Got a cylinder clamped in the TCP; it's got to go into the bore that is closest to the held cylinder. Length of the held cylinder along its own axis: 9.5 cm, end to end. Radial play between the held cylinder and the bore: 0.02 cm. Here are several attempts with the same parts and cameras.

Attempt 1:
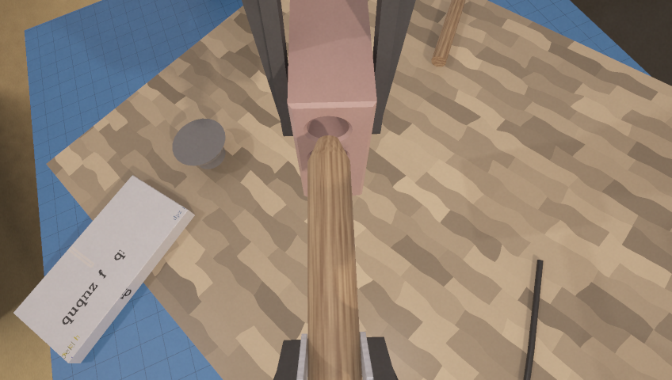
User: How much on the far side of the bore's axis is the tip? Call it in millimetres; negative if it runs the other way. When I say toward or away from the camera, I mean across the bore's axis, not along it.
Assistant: 0.0

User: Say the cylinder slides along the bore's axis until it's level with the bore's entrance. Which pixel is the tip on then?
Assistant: (327, 130)

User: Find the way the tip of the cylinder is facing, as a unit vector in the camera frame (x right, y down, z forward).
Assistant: [-0.03, -0.91, 0.41]

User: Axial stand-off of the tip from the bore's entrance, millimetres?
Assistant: 4.4 mm

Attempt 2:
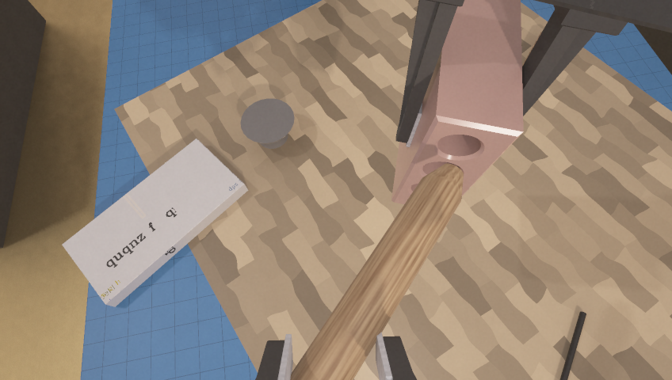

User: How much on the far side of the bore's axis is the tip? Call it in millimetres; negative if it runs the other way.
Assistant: -4.2

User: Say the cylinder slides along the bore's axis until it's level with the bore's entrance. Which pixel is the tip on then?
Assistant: (454, 141)

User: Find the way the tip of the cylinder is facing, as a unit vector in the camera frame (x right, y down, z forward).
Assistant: [0.57, -0.75, 0.34]

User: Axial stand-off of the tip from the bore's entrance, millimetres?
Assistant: 11.8 mm

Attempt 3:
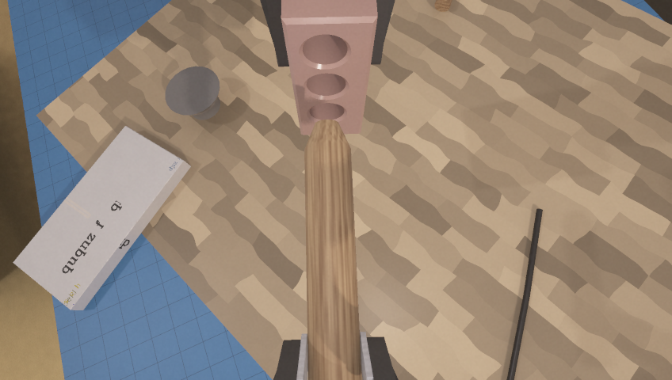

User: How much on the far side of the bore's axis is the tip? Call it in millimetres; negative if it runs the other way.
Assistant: 2.7

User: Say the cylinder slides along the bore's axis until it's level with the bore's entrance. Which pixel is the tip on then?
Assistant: (324, 58)

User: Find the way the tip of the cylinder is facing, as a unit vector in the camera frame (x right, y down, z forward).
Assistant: [-0.04, -0.97, 0.23]

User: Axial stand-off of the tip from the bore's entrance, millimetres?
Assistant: 24.7 mm

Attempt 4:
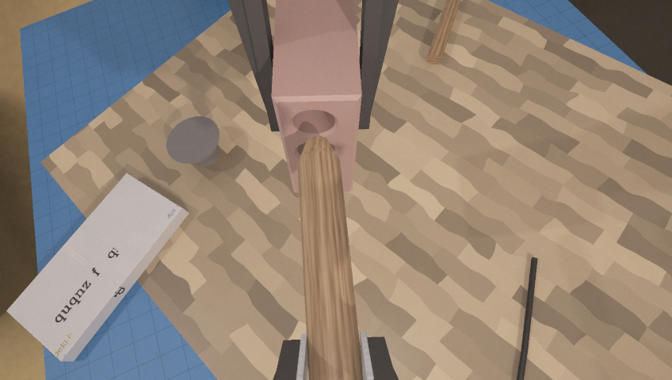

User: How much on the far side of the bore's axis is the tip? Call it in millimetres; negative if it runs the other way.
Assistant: 1.7

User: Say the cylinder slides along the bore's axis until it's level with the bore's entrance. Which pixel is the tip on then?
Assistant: (316, 127)

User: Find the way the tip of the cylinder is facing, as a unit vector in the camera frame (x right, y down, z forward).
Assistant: [-0.09, -0.91, 0.41]

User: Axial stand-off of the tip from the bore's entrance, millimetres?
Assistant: 5.9 mm
